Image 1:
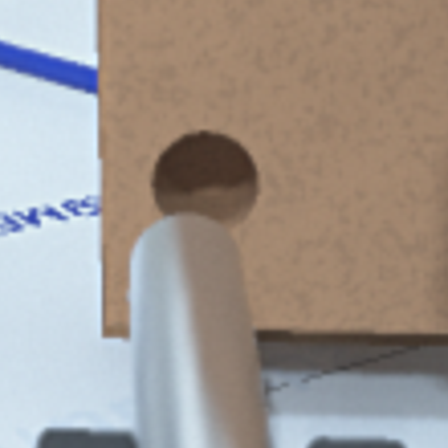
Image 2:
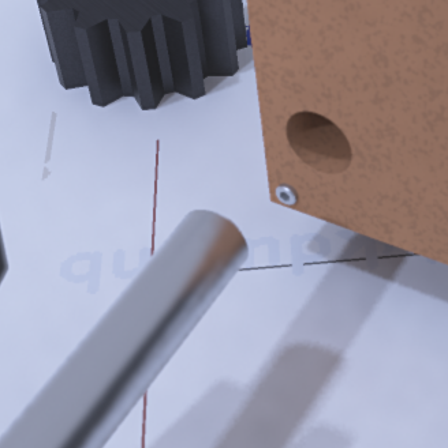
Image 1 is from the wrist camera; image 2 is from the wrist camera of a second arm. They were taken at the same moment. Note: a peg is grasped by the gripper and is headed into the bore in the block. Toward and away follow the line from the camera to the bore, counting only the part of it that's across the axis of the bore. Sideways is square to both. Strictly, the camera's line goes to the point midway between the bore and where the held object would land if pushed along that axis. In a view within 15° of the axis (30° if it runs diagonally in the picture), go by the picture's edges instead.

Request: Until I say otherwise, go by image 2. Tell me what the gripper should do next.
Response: Swing the peg's back end 2.9 degrees to the left, pivoting on its tip. Shift the peg 2.2 mm to the right. Then push it straight in.
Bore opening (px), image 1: [205, 184]
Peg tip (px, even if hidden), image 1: [185, 262]
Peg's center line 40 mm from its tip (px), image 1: [201, 438]
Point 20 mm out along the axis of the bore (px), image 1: [204, 241]
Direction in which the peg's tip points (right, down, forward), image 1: [-0.05, -0.57, 0.82]
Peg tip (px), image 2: [220, 233]
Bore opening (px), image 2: [318, 143]
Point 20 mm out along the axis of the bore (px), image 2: [259, 208]
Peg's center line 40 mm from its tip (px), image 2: [80, 406]
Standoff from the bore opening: 29.1 mm
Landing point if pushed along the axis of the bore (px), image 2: [308, 135]
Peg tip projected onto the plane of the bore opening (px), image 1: [189, 176]

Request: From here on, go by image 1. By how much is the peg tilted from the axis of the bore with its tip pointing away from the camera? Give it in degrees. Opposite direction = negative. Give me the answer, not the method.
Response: -0.4
